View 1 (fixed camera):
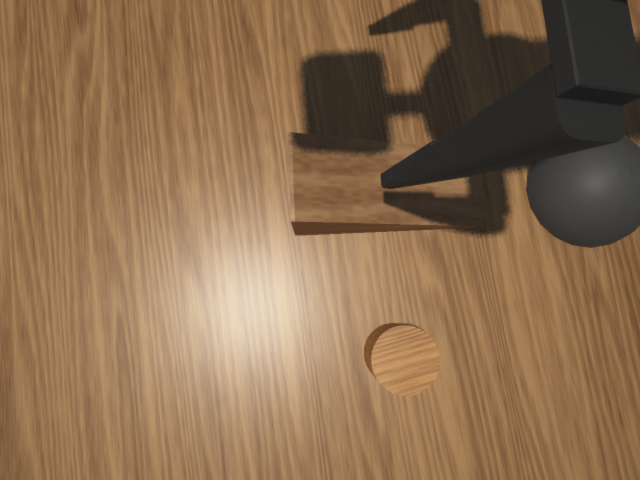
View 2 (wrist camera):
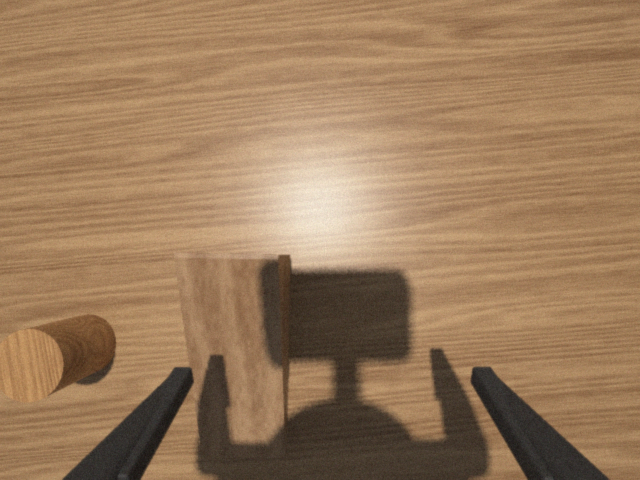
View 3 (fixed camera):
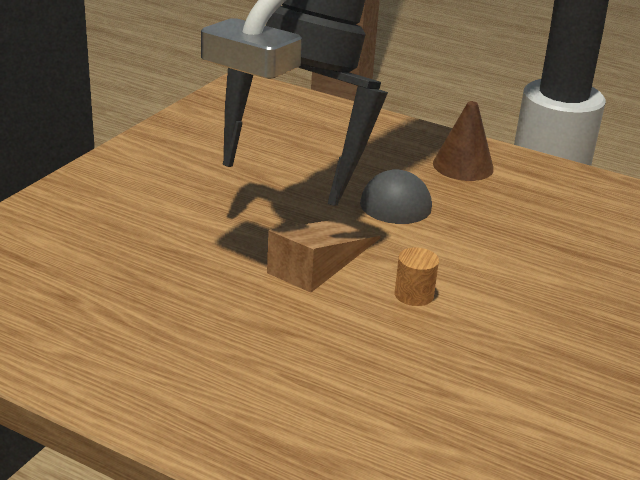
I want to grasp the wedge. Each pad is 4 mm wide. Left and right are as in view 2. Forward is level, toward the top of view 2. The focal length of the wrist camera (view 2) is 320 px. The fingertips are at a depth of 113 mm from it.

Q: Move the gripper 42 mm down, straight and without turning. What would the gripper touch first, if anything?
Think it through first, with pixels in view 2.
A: Path of the gripper's tip: (330, 374) to (330, 342)
Height above the table: 56 mm to 14 mm
After 31 mm, a finger hits the wedge at (220, 344).
Answer: The wedge

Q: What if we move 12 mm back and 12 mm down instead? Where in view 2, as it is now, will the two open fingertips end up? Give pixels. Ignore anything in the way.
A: (206, 394) and (457, 394)
